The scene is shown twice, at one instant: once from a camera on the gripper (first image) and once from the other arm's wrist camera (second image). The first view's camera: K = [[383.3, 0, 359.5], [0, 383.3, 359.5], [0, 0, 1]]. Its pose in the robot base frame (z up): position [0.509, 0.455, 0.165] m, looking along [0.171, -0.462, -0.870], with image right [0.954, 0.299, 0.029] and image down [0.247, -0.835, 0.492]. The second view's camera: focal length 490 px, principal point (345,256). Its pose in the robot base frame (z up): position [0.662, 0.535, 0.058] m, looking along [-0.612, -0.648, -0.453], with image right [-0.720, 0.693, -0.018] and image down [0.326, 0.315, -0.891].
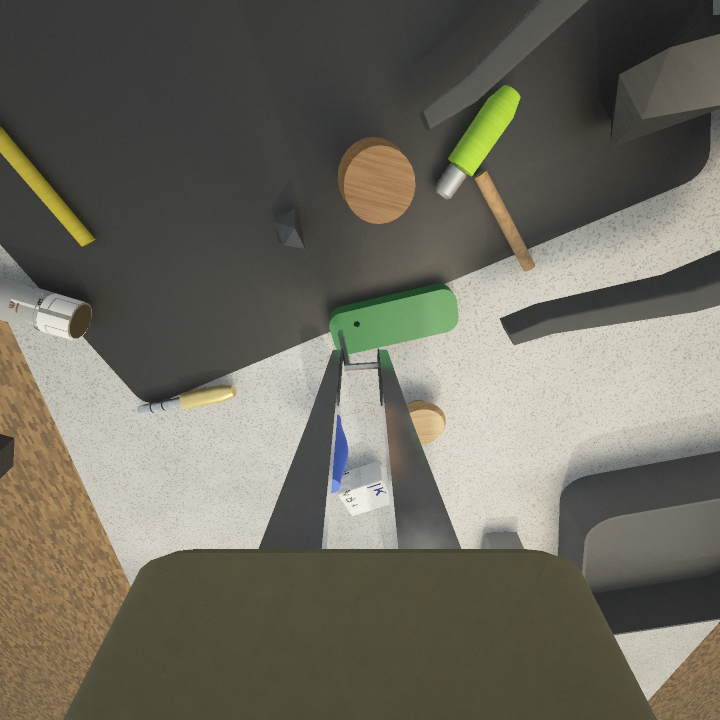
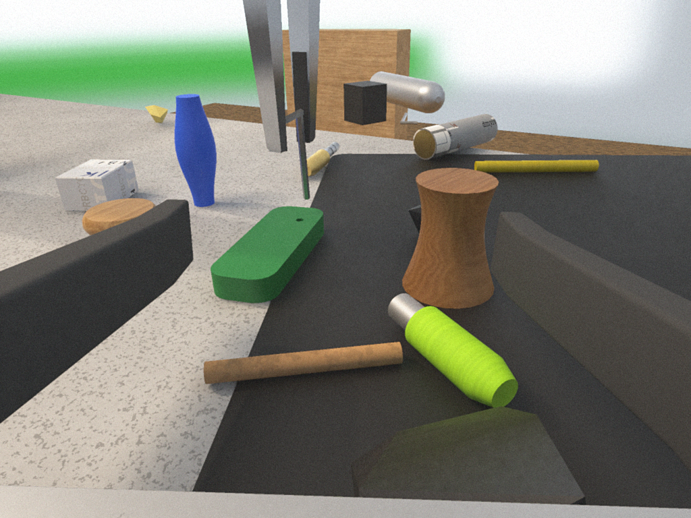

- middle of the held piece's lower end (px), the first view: (340,332)
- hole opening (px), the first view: (356,324)
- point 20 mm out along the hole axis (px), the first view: (357,340)
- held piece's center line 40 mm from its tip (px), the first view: (348,368)
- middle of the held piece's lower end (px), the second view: (306,198)
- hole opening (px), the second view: (299,219)
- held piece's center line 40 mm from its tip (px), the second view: (298,110)
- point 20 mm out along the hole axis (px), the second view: (296,176)
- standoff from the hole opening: 0.007 m
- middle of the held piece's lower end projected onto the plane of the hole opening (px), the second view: (307,212)
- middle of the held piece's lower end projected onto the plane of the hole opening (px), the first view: (340,326)
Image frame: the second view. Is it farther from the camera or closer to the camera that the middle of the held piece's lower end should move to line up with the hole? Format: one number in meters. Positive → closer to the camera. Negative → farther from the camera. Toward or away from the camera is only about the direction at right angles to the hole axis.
0.008
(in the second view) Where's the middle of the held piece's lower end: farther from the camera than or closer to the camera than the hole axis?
farther
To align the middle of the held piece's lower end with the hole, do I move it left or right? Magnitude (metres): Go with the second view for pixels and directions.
left, 0.004 m
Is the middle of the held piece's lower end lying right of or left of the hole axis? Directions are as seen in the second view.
right
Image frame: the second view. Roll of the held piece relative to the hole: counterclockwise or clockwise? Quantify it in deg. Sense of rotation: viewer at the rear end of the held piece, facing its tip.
Can't tell exactly from this view: probably between 25 deg clockwise and 17 deg counterclockwise. A closer look or another angle would help.
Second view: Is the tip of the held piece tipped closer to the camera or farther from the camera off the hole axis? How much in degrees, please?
farther, 6 deg
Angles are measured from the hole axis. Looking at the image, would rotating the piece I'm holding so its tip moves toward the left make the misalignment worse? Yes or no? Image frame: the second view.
No
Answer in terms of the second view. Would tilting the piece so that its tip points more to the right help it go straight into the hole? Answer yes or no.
no
